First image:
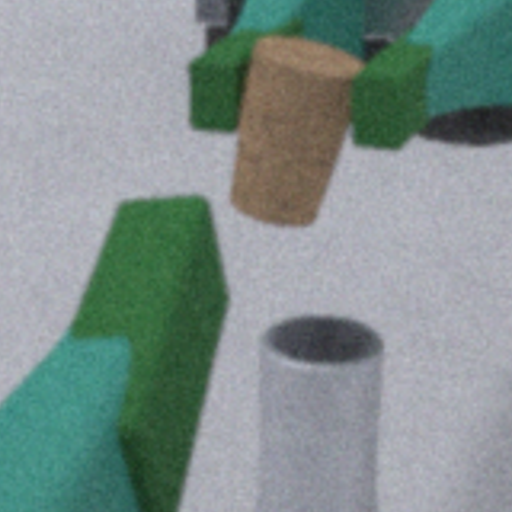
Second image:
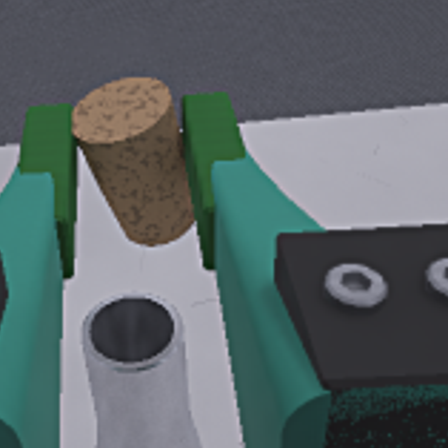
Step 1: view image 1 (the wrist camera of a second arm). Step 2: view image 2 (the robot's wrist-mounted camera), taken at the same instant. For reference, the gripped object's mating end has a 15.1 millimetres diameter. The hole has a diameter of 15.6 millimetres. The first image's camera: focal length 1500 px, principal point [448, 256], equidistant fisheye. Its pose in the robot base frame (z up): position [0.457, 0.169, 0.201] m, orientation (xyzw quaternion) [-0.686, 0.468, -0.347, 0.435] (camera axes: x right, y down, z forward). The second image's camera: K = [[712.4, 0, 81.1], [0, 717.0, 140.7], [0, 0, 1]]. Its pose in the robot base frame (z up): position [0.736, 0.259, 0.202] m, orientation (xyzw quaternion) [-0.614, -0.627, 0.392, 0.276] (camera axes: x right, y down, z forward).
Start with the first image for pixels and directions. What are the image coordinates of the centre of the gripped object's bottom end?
[272, 208]
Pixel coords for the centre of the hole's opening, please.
[322, 339]
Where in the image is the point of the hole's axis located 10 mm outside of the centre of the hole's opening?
[324, 279]
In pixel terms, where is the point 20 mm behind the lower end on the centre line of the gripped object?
[305, 79]
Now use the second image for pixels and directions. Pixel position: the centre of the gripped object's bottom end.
[159, 217]
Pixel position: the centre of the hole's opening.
[131, 328]
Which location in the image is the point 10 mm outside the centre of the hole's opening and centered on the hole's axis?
[125, 288]
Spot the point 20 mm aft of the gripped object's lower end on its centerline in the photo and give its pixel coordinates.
[125, 125]
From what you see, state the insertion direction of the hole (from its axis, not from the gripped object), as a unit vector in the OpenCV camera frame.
[0.13, 0.83, 0.54]
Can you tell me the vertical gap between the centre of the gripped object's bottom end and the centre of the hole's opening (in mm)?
21.7 mm
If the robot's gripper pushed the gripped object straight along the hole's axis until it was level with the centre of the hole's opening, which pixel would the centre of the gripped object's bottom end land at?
[168, 308]
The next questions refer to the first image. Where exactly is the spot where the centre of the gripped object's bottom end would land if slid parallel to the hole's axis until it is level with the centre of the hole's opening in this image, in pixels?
[269, 343]
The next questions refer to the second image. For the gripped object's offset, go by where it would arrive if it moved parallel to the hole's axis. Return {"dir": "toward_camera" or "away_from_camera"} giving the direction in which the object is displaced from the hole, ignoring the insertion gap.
{"dir": "away_from_camera"}
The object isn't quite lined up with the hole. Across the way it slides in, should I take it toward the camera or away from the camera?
toward
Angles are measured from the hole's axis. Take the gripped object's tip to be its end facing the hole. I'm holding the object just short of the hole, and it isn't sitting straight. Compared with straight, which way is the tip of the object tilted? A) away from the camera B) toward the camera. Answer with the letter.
A
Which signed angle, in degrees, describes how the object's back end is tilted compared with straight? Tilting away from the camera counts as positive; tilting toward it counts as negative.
-3°
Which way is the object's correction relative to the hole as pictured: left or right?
Left
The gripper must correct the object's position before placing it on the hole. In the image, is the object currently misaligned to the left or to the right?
To the right
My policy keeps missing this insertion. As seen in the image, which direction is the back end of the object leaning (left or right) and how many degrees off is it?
Left, 11 degrees
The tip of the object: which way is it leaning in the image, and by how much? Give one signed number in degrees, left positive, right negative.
-11°
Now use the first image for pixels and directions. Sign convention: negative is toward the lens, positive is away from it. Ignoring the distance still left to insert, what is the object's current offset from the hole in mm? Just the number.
-1.7
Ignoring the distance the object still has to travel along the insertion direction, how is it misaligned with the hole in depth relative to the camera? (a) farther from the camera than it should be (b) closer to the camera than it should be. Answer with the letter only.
b
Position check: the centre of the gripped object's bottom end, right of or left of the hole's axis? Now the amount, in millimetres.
Left, 8.0 mm
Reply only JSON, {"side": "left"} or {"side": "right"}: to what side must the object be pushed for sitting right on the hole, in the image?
{"side": "right"}
